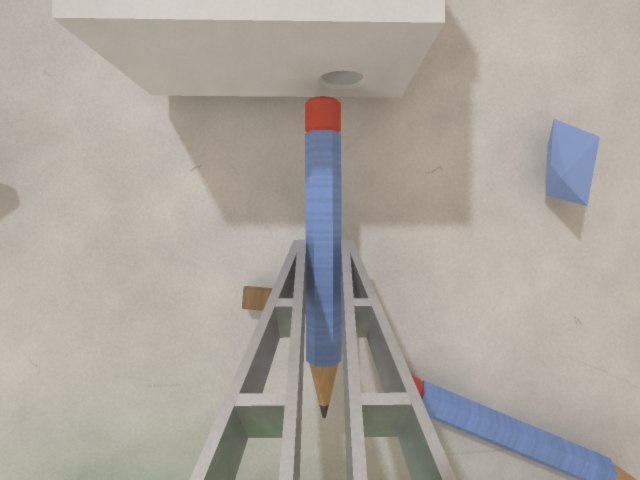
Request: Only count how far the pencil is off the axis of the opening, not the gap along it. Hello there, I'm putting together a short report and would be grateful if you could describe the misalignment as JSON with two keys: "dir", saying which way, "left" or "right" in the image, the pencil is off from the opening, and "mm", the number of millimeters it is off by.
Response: {"dir": "left", "mm": 5.7}

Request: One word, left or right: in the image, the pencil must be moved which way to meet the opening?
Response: right

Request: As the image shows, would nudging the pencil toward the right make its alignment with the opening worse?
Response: No

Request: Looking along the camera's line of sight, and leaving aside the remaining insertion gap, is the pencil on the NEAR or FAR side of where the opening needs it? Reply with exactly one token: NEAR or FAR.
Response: FAR
